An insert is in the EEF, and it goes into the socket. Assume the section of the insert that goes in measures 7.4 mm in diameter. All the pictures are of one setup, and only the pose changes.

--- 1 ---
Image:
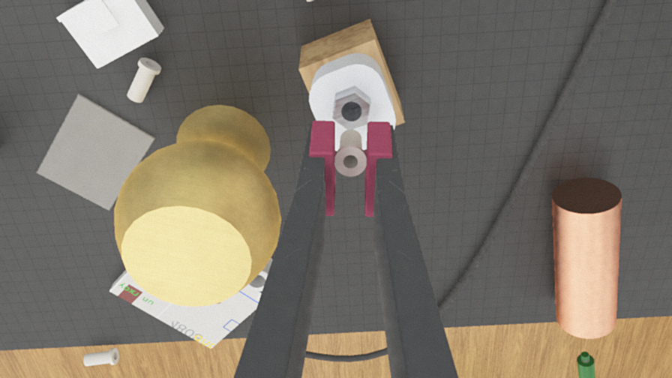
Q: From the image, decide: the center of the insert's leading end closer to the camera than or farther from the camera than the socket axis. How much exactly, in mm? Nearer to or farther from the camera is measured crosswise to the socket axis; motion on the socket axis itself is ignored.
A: Farther, 1.9 mm
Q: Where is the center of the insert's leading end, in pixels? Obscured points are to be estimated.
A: [350, 139]
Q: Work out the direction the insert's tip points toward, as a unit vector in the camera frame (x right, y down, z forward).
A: [0.03, -0.44, 0.90]

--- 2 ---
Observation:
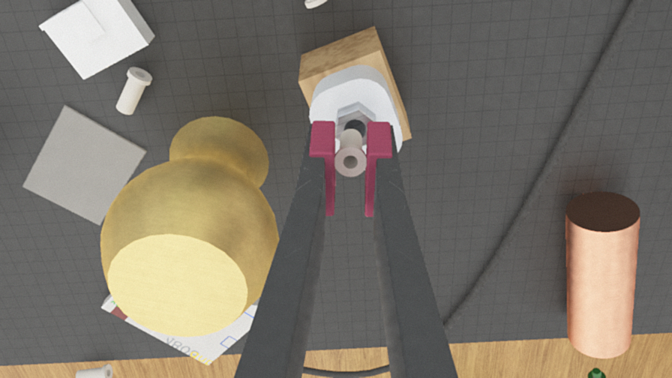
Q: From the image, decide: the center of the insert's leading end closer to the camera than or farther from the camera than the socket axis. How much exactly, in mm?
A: Farther, 0.8 mm
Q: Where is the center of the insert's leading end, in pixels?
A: [350, 139]
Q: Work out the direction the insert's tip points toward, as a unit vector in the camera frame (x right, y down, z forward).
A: [0.03, -0.45, 0.89]

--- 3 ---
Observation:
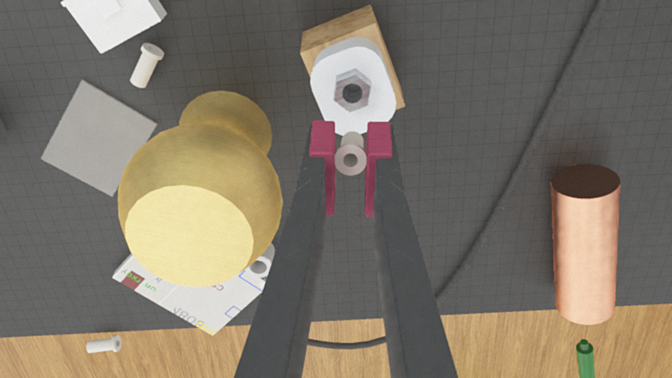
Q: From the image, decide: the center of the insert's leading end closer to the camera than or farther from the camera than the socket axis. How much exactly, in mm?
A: Farther, 7.9 mm
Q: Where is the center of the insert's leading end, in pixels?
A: [352, 141]
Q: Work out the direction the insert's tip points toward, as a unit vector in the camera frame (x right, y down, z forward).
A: [0.06, -0.38, 0.92]

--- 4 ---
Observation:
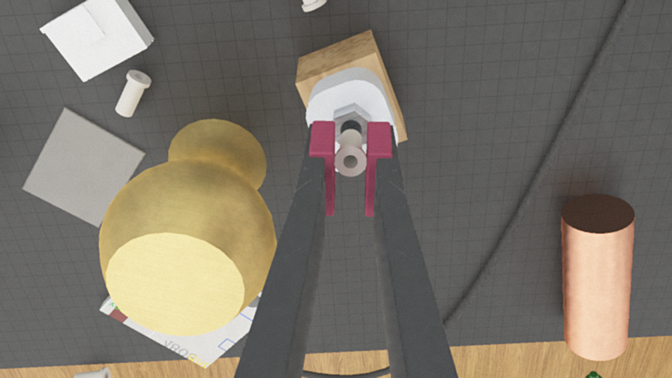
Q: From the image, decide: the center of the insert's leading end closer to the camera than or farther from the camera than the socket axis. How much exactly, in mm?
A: 0.0 mm
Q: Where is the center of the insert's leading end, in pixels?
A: [350, 139]
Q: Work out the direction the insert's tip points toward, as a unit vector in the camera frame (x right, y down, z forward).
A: [0.03, -0.44, 0.90]

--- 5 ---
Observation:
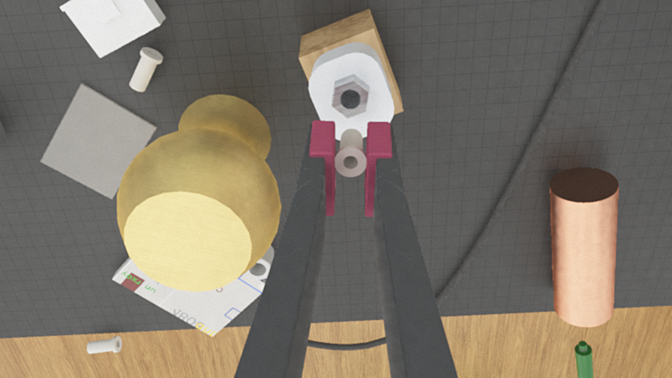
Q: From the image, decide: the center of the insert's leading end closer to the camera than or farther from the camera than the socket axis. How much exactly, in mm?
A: Farther, 4.5 mm
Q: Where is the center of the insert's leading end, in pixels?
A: [351, 138]
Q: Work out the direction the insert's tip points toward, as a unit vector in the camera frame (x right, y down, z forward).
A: [0.04, -0.47, 0.88]

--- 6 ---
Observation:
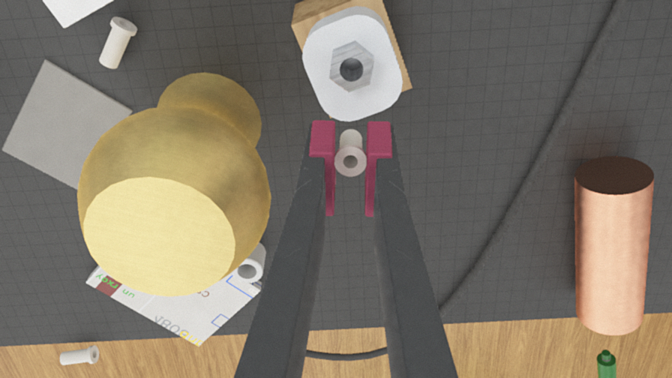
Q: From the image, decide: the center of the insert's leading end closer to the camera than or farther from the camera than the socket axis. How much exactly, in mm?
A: Farther, 23.1 mm
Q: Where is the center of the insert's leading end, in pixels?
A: [350, 139]
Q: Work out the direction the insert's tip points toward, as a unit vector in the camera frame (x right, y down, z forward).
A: [0.03, -0.44, 0.90]

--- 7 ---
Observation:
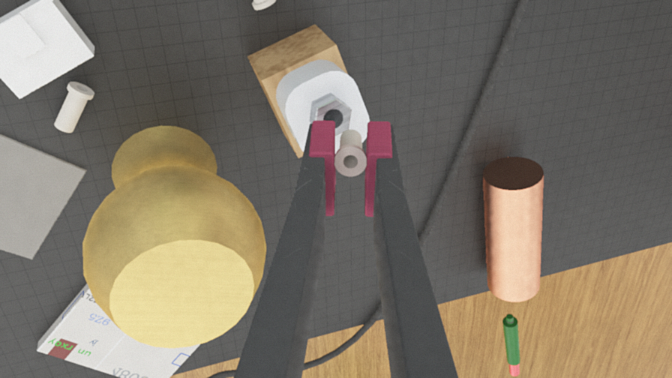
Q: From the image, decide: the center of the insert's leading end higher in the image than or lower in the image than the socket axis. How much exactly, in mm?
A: 0.0 mm
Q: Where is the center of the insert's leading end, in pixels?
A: [350, 139]
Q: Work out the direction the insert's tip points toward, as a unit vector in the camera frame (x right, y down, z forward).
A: [0.03, -0.44, 0.90]

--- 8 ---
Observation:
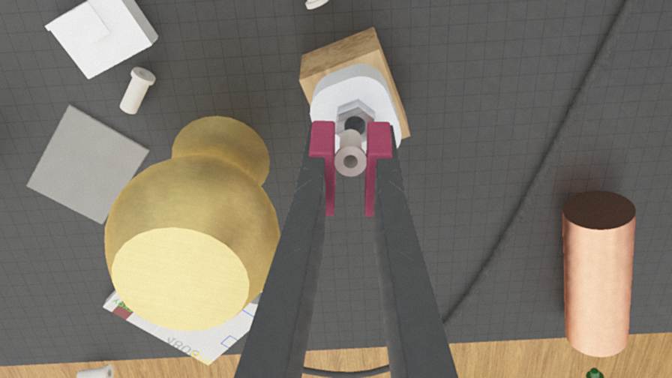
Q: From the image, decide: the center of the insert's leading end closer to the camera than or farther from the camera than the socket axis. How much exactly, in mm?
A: Farther, 0.8 mm
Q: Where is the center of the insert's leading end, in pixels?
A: [350, 139]
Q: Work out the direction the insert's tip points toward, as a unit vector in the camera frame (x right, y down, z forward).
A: [0.02, -0.43, 0.90]
